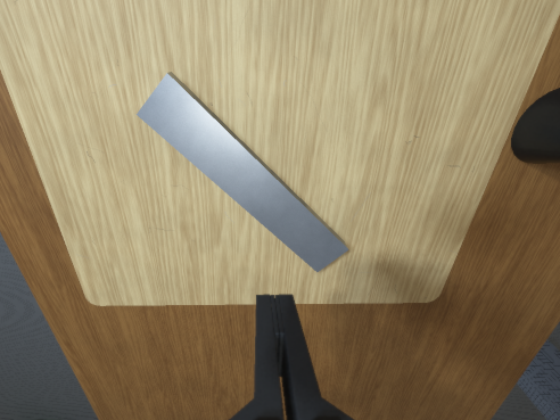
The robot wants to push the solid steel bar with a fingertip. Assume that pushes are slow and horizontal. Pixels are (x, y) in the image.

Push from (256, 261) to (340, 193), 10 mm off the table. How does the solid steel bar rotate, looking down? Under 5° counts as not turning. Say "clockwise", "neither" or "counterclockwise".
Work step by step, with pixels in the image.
In the image, it goes mostly right.
The center of mass is at (255, 186).
The push's line passes below the center of mass.
Pushing right, below the center of mass, turns it counterclockwise.
Answer: counterclockwise
